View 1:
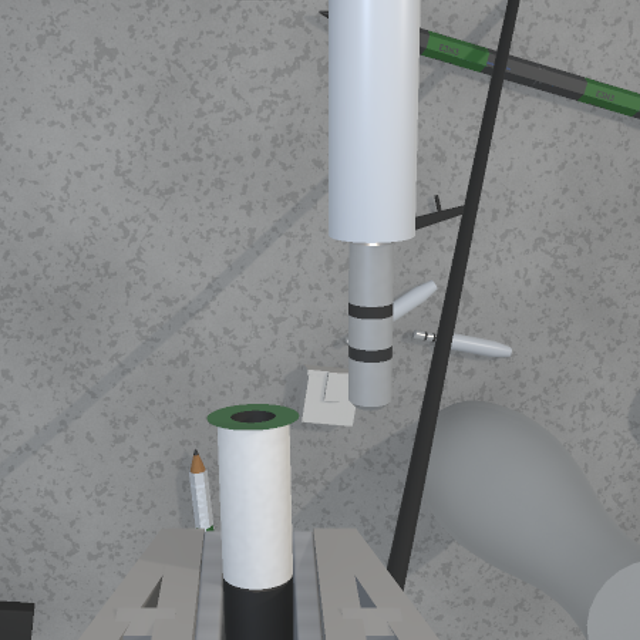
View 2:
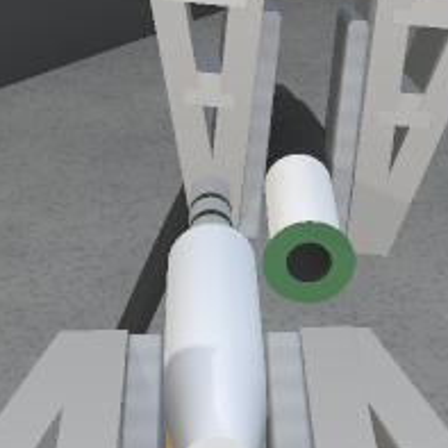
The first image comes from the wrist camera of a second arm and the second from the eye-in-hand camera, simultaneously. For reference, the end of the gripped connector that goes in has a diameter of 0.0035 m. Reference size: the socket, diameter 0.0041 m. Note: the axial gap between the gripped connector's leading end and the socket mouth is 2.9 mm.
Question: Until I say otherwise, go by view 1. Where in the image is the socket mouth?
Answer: (253, 416)

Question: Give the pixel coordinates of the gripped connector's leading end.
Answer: (369, 405)

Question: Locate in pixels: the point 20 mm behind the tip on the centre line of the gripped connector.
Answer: (372, 156)

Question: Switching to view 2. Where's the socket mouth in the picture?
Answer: (308, 262)

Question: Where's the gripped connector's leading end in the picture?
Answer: (210, 192)

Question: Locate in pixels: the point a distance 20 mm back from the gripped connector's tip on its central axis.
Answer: (212, 300)

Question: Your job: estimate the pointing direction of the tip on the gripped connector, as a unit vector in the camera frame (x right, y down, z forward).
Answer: [0.00, -0.25, 0.97]

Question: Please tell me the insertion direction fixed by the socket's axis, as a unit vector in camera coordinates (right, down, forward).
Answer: [0.00, -0.33, 0.94]

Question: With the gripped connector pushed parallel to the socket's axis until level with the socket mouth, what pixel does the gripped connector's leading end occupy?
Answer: (209, 176)

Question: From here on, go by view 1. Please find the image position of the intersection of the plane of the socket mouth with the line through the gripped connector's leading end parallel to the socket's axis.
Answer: (370, 439)

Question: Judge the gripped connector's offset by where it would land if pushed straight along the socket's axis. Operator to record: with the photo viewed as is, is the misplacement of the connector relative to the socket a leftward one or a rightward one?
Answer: Rightward

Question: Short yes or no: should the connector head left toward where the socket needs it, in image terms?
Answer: Yes

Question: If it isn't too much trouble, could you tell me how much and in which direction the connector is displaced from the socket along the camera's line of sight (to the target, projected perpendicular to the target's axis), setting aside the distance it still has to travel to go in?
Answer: 7 mm toward the camera

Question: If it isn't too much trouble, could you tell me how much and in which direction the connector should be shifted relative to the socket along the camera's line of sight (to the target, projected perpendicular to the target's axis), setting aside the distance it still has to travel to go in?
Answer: 7 mm away from the camera

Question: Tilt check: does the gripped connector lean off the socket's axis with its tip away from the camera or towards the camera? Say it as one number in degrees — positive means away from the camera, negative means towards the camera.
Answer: 5.0

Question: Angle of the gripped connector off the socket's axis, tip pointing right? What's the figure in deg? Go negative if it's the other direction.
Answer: -0.7
